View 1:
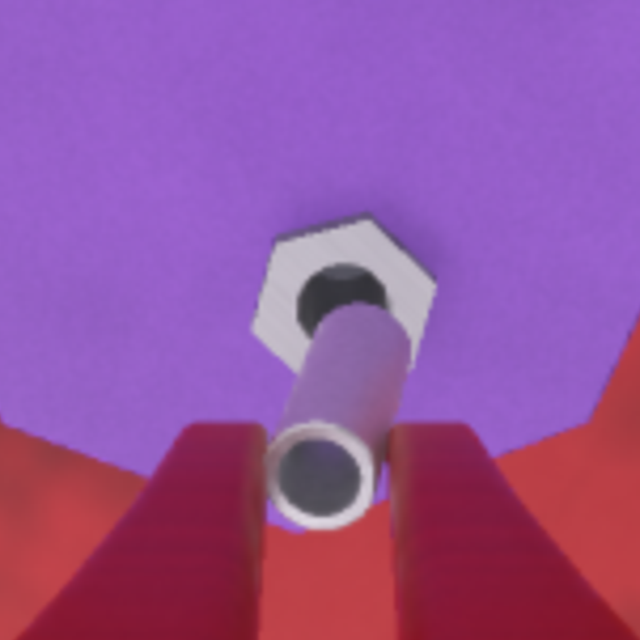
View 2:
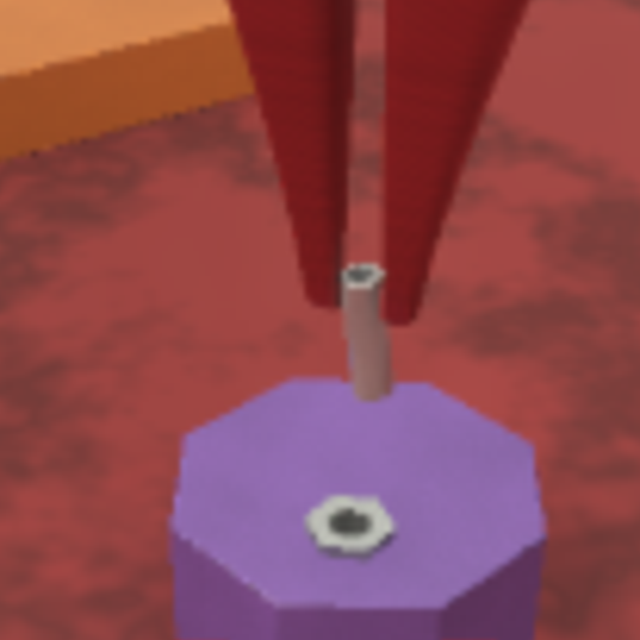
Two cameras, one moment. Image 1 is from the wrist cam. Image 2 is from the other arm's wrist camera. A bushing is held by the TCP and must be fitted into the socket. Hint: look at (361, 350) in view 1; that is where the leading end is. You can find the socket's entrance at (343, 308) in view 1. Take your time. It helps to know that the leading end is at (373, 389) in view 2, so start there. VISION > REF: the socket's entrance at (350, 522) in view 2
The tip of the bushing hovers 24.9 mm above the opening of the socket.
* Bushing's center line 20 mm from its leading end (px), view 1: (323, 465)
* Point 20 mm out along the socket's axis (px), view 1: (345, 401)
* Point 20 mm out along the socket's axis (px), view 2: (353, 430)
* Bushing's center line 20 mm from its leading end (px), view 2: (362, 284)
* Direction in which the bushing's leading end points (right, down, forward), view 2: [0.10, 0.84, 0.53]
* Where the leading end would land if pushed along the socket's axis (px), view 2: (368, 504)
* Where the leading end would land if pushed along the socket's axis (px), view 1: (357, 241)

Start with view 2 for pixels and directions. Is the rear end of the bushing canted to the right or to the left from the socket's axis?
Left

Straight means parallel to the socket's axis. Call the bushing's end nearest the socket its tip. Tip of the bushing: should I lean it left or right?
Left.

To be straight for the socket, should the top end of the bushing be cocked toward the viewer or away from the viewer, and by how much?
Toward the viewer, 3°

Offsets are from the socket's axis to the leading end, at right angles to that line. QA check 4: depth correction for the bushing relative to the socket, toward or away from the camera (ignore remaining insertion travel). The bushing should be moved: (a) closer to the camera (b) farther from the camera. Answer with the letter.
a

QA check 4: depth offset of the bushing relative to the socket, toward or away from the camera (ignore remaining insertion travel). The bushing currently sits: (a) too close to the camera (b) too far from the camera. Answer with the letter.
b

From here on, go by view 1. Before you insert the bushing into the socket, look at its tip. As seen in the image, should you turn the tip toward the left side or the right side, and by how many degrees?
The left side, 8 degrees

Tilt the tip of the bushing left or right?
Left
